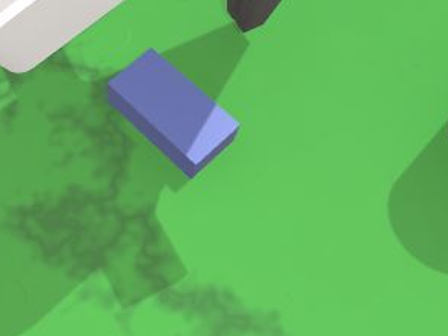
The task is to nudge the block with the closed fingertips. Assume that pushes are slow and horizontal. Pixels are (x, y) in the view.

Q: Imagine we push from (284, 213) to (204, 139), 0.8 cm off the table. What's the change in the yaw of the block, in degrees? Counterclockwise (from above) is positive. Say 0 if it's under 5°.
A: 0
